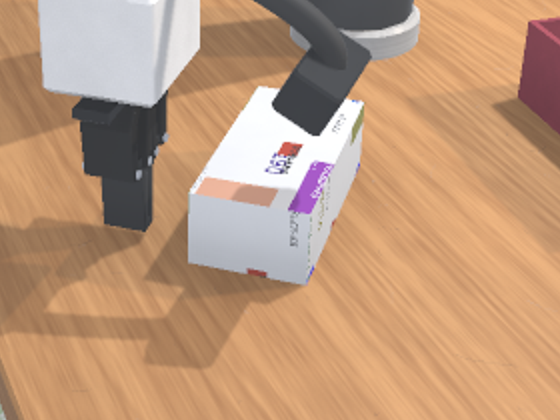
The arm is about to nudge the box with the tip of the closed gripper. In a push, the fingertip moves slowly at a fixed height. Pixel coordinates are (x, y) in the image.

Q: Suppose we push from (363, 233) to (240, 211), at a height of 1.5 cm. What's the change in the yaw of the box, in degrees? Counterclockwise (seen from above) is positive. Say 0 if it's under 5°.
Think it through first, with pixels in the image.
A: In the image, it goes mostly left.
The center of mass is at (280, 178). Projected to the push's height, it's at (280, 187).
The push's line passes below the center of mass.
Pushing left, below the center of mass, turns it clockwise.
Answer: -39
